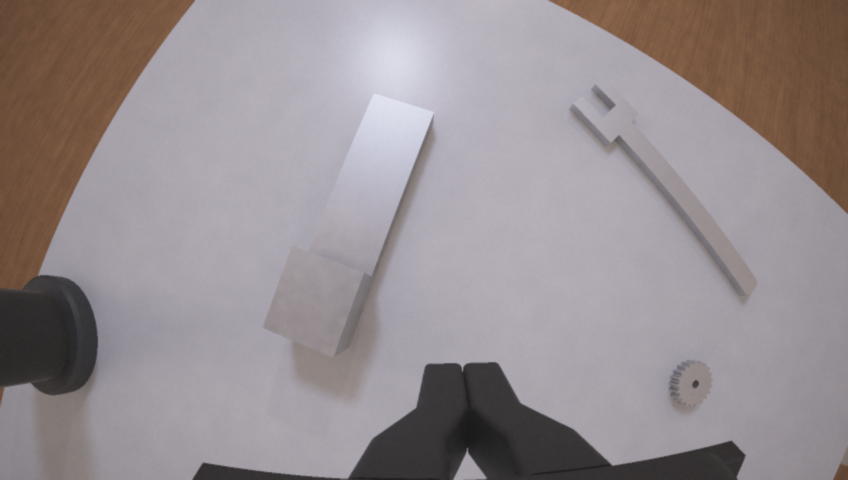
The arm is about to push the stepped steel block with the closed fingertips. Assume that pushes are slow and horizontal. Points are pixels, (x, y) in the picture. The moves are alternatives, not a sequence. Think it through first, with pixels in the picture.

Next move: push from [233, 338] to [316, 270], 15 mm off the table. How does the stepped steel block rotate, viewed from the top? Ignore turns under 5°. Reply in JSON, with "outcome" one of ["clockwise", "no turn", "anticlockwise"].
Center of mass: [346, 245]
The line of the push goes through the center of mass.
The fingertip meets that side 59° from head-on, so it slides along it, and the force ends up right of the center of mass.
That turns it counterclockwise.
Answer: {"outcome": "anticlockwise"}

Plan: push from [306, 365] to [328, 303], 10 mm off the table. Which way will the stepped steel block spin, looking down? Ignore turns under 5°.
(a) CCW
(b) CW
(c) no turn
Center of mass: [346, 245]
The line of the push goes through the center of mass.
That leaves almost no lever to turn it.
Answer: c

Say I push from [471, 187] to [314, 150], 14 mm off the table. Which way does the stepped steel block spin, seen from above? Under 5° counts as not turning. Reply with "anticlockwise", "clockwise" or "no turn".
Center of mass: [346, 245]
Looking along the push, its line passes 51 mm right of the center of mass.
Pushing on the right turns it counterclockwise.
Answer: anticlockwise
